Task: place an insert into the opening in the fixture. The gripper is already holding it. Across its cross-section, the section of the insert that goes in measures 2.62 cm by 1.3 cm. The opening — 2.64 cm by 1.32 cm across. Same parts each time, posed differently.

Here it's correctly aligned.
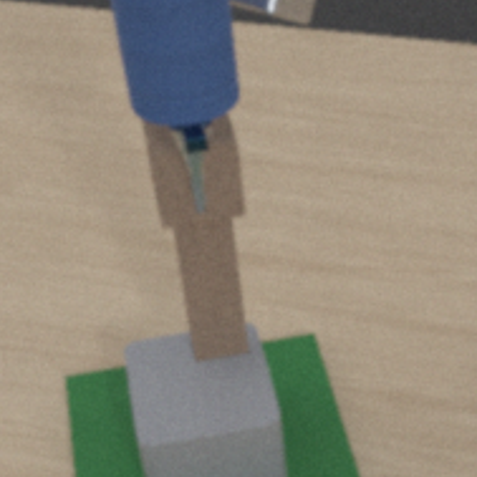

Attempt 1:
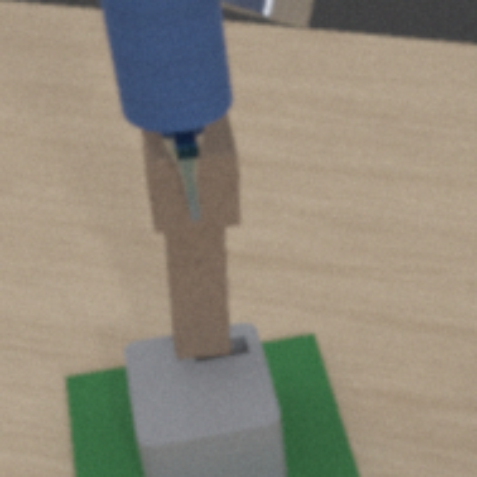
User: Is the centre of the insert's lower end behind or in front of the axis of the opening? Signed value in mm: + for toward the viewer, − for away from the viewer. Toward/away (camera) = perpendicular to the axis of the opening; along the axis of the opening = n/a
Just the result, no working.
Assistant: 0.6
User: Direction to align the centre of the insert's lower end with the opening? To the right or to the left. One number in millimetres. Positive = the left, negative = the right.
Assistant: -8.8
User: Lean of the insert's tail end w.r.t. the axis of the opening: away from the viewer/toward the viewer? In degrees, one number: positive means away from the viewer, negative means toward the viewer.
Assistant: -4
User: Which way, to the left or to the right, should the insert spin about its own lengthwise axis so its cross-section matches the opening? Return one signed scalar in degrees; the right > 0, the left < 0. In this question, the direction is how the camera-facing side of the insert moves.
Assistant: 1
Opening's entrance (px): (220, 348)
